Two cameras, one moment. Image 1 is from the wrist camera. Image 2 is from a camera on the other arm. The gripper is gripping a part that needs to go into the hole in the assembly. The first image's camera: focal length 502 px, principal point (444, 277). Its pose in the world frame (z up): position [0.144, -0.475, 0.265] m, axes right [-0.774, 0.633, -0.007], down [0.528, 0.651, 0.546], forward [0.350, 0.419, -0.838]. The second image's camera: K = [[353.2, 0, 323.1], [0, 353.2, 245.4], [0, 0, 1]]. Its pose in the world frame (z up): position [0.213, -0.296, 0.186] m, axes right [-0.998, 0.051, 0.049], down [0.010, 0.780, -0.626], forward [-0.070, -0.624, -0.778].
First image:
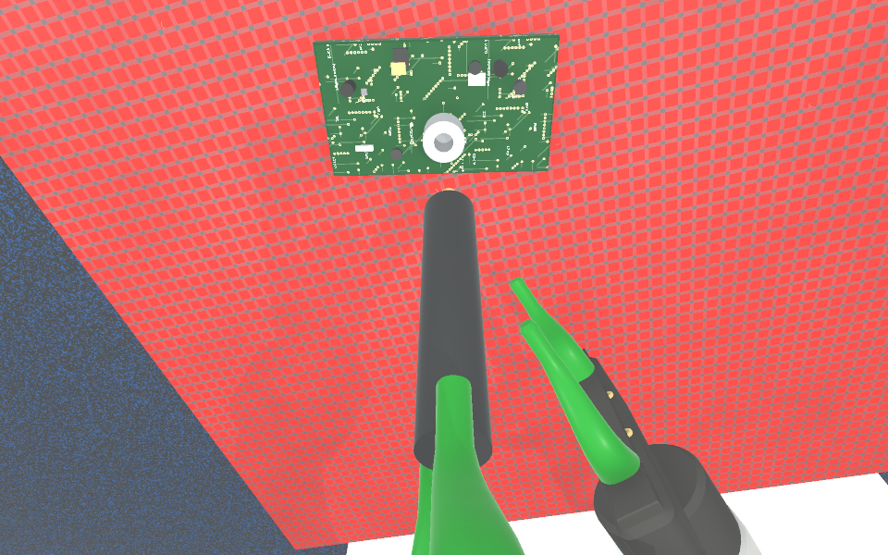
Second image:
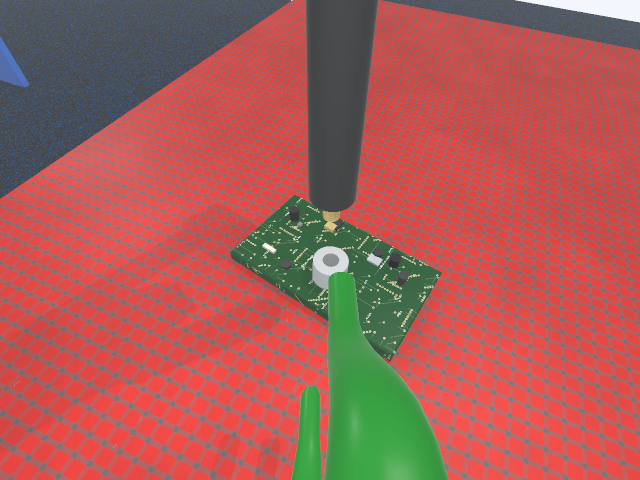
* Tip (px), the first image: (448, 196)
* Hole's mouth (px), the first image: (443, 142)
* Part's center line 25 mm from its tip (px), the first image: (449, 226)
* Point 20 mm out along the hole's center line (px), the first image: (443, 156)
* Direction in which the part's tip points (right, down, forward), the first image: [0.00, -0.60, 0.80]
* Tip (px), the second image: (331, 215)
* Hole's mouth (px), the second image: (330, 259)
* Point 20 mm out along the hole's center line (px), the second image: (333, 237)
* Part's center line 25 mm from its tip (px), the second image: (333, 175)
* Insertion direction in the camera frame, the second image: [-0.05, 0.63, 0.78]
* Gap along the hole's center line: 44.8 mm
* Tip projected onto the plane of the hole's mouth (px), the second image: (325, 271)
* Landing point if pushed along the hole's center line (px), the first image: (448, 159)
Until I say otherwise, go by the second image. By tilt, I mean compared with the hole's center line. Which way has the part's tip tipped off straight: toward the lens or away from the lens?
Away from the lens, by 3°.
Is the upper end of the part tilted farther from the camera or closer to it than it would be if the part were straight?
closer
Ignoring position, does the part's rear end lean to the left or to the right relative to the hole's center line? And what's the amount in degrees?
2 deg left
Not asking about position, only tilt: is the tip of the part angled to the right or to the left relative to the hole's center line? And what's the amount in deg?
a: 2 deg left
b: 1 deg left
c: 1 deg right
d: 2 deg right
d
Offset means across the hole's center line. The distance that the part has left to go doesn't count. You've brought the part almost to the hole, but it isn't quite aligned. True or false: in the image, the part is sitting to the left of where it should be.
True
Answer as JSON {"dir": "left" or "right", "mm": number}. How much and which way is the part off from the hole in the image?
{"dir": "left", "mm": 2.1}
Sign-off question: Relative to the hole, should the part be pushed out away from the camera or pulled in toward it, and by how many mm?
Out away from the camera, 8.4 mm
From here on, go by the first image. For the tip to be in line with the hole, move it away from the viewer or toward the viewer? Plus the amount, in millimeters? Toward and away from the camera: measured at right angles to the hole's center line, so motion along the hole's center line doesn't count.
8.3 mm toward
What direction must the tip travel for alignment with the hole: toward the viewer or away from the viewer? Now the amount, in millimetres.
8.3 mm toward
